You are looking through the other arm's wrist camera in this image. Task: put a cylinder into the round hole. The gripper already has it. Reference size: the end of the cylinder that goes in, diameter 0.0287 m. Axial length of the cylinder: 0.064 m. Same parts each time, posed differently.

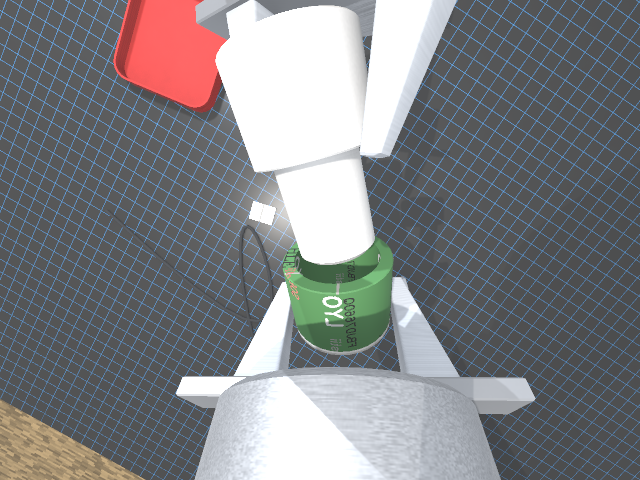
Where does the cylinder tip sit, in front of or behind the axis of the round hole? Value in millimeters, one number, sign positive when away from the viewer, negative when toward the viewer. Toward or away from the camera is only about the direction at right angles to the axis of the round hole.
0.3

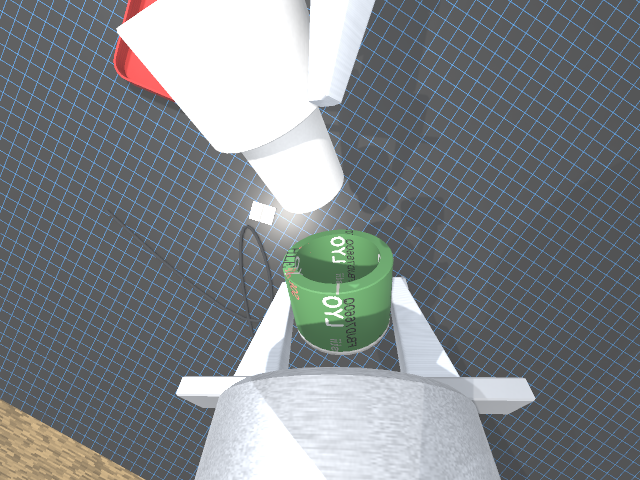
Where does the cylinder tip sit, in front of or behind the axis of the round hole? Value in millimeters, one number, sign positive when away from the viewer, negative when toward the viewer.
19.7

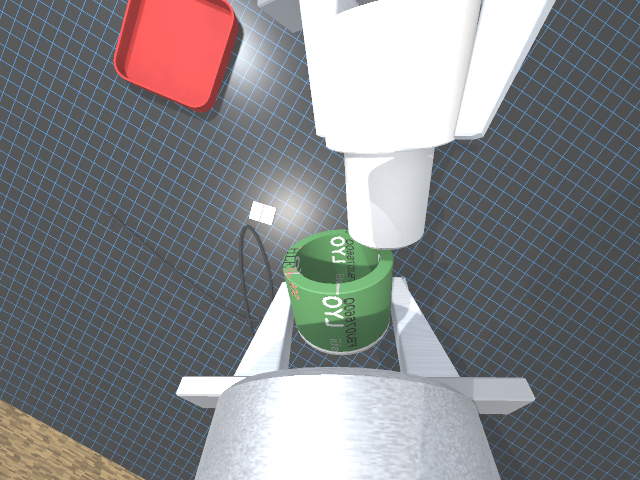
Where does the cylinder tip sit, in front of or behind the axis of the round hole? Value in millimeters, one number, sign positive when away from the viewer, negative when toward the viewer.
8.9

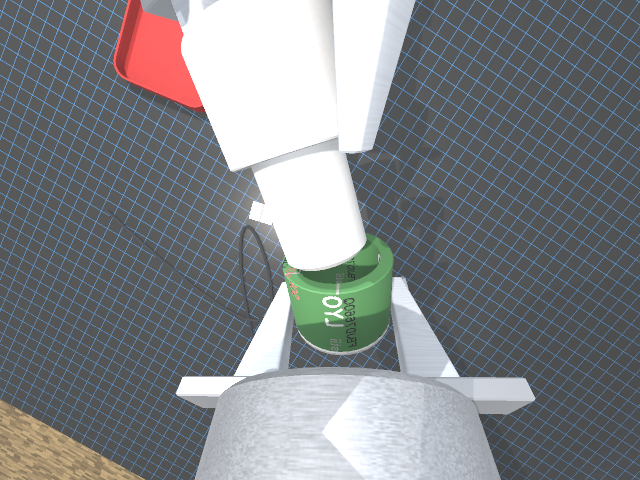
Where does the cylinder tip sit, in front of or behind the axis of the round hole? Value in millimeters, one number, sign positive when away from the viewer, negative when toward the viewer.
-6.6

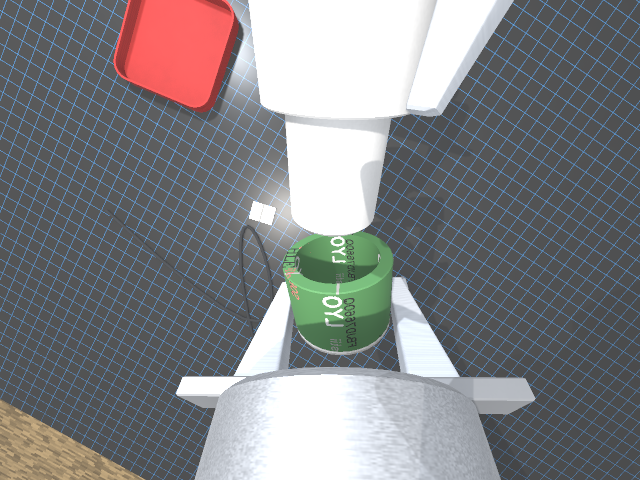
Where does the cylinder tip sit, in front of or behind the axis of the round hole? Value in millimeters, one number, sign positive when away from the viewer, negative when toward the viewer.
0.2

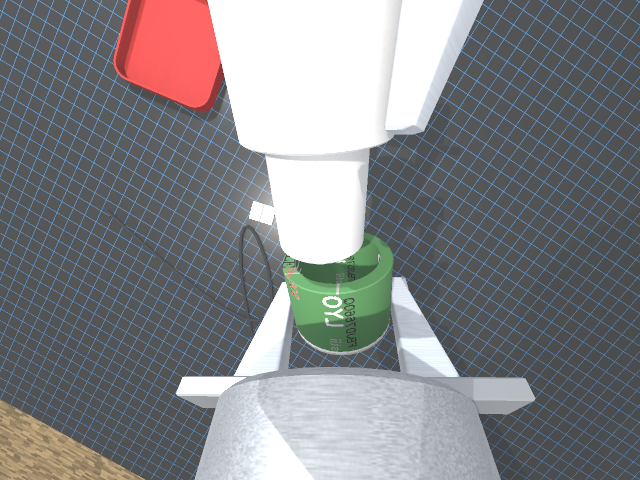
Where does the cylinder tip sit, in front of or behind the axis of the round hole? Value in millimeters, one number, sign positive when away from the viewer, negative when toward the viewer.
-5.2

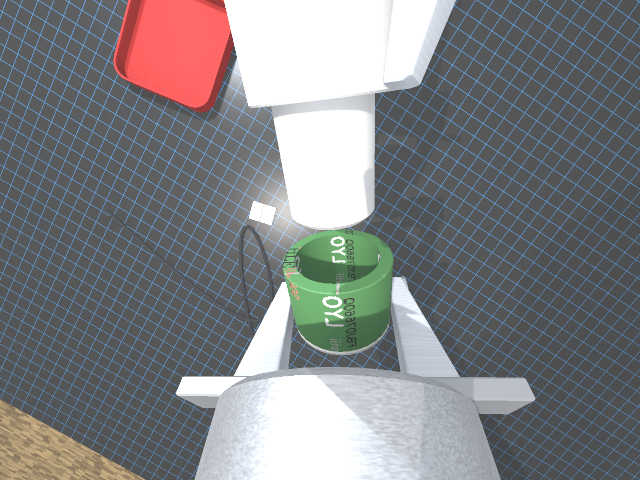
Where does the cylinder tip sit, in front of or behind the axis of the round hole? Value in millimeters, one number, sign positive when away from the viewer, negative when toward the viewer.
0.0

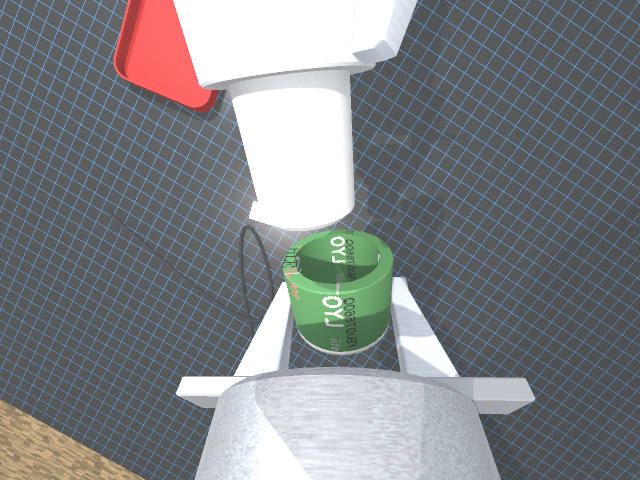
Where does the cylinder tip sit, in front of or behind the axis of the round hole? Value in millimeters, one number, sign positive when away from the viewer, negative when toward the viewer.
-7.8
